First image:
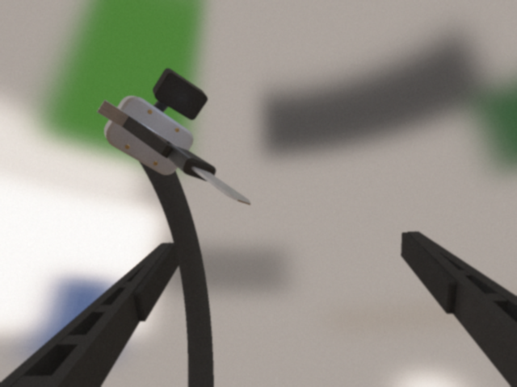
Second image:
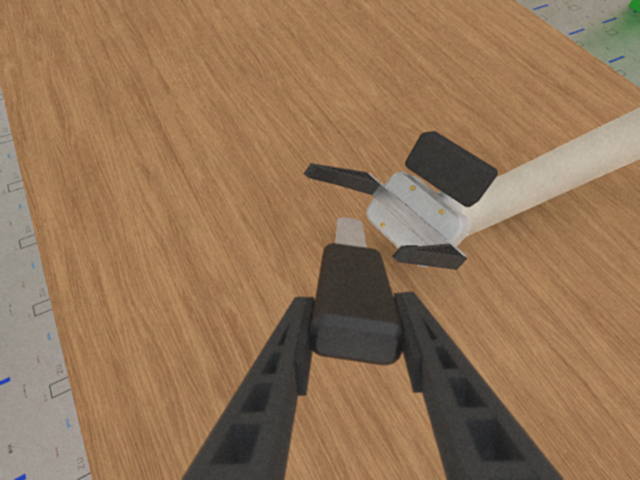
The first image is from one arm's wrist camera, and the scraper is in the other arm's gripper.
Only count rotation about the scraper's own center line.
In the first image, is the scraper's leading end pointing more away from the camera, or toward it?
Toward
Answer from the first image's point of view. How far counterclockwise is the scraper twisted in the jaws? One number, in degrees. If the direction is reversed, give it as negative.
11.5
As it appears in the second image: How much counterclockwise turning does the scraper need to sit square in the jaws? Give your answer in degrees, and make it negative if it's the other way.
11.5
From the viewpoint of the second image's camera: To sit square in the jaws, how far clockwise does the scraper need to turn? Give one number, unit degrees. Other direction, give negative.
-11.5
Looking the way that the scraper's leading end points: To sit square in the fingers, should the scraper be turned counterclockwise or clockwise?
Counterclockwise
